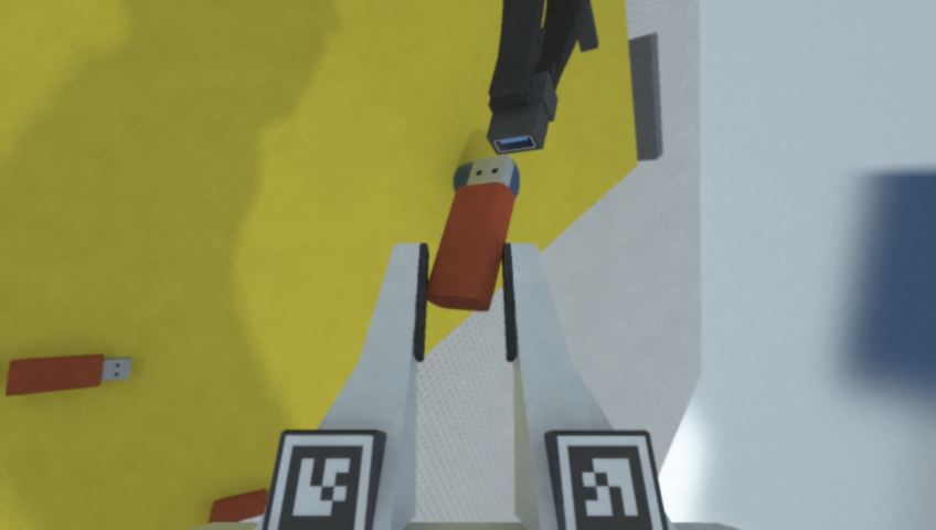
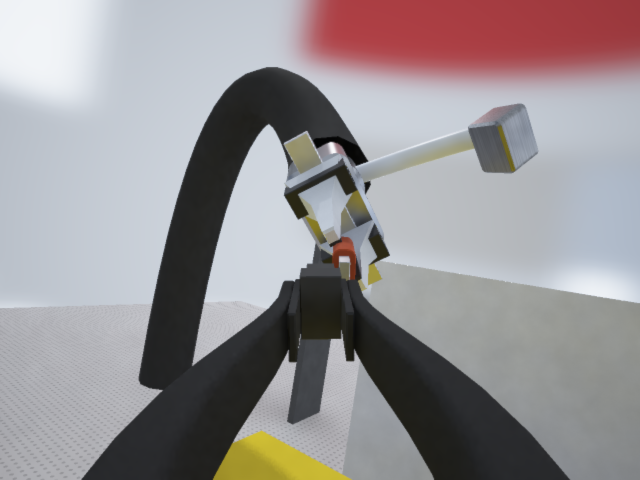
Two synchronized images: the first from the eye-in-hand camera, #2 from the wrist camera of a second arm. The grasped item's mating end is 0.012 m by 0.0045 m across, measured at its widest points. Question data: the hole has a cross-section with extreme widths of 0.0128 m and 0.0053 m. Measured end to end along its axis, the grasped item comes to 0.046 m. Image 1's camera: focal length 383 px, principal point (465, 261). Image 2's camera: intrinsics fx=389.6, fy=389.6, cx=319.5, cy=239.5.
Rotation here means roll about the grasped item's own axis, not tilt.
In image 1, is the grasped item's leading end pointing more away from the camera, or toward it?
Away
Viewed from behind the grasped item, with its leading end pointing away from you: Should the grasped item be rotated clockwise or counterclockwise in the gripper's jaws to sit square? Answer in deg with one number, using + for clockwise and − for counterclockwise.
29
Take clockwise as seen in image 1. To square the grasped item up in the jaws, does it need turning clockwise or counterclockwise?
Clockwise
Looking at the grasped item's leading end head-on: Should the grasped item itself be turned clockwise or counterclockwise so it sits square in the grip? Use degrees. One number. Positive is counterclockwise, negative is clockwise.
29
